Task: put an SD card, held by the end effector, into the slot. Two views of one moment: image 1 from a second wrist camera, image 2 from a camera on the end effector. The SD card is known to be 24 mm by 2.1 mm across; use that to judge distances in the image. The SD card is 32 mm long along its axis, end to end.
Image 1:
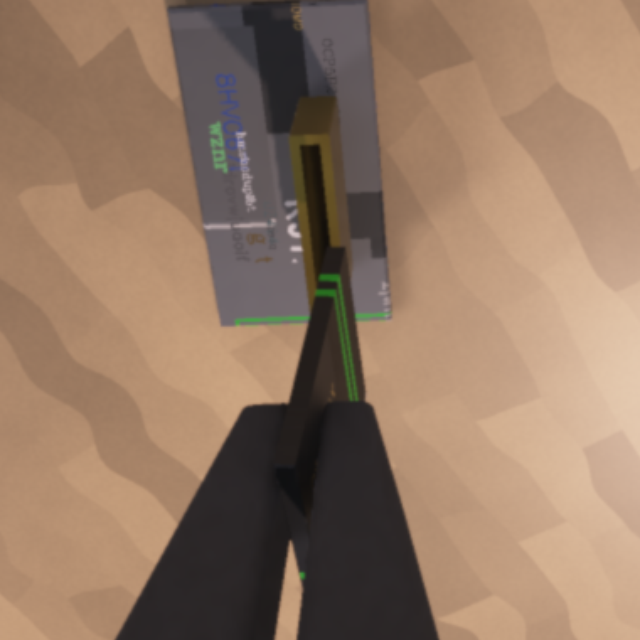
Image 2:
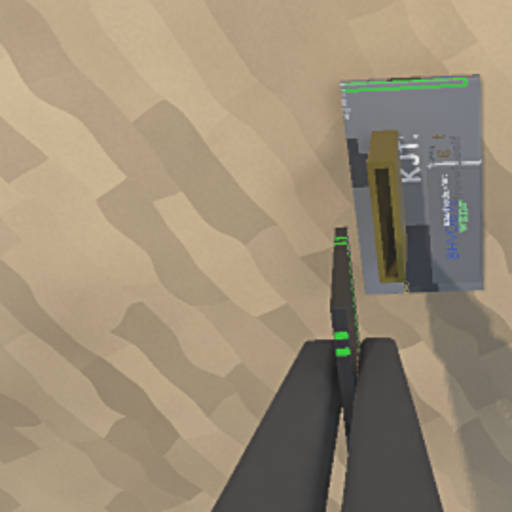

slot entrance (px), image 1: [319, 229]
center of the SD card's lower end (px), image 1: [348, 323]
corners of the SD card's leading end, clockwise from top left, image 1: [327, 245], [346, 245], [366, 393], [350, 393]
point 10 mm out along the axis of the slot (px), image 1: [312, 265]
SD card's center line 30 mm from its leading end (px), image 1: [304, 527]
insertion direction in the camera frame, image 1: [0.01, -0.55, 0.84]
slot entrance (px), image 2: [386, 225]
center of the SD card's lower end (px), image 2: [348, 293]
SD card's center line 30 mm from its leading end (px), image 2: [347, 380]
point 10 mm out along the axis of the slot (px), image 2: [384, 253]
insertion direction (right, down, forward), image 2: [0.01, -0.60, 0.80]
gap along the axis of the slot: 23.4 mm
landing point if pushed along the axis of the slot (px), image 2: [359, 222]
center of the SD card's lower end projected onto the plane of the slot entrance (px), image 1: [359, 233]
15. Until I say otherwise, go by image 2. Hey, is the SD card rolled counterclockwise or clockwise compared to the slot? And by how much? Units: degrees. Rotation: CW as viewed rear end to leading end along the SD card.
0.0°
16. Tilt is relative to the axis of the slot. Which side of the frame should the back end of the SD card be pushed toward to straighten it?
Left
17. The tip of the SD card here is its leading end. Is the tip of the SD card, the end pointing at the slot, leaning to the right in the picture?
No
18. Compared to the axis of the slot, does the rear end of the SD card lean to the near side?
yes
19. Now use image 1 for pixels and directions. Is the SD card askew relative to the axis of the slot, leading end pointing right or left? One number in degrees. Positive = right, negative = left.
3.2
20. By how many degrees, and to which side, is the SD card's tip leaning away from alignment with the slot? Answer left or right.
3.2 degrees, right
